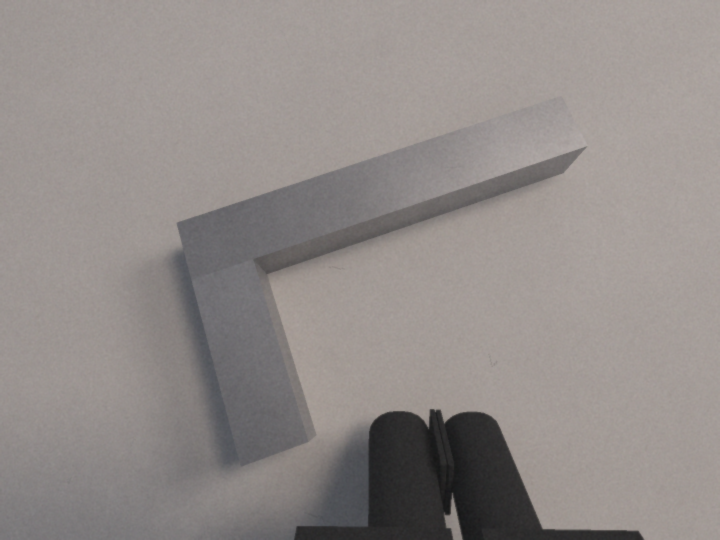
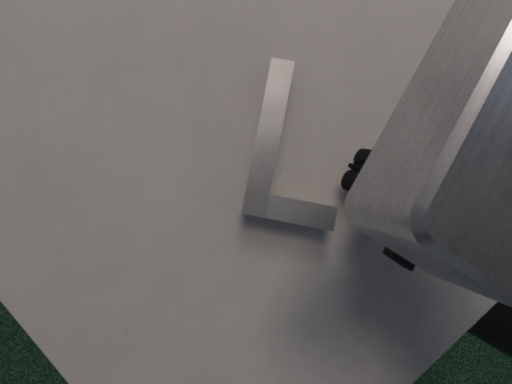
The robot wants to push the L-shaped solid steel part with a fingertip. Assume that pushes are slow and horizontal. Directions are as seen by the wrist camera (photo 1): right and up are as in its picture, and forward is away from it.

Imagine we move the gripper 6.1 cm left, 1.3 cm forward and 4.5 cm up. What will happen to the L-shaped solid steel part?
It slides, and turns clockwise by about 45° (seen from above).

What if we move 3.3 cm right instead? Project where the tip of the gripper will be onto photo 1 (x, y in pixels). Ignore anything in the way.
(574, 431)
